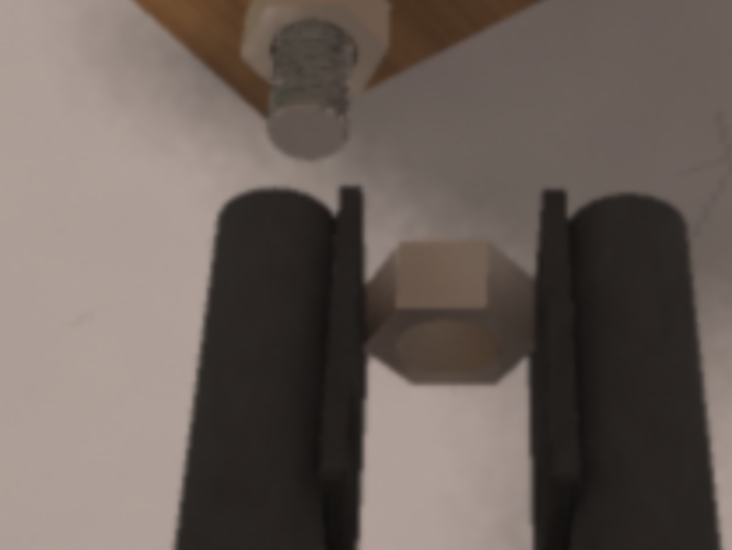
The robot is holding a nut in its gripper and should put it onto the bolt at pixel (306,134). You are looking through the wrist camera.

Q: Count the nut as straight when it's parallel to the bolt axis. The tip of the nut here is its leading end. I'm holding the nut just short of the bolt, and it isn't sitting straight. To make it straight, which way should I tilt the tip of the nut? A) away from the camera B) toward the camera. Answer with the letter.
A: A
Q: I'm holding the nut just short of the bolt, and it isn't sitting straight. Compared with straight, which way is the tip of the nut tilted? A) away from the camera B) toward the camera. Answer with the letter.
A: B
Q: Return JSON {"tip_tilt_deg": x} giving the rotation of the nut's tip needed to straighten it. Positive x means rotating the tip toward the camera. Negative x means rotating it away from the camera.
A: {"tip_tilt_deg": -6.7}
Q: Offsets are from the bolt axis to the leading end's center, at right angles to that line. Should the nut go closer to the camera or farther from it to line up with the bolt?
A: Farther
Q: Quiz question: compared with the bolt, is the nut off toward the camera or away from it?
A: Toward it
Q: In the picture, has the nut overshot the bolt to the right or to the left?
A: It has overshot to the right.
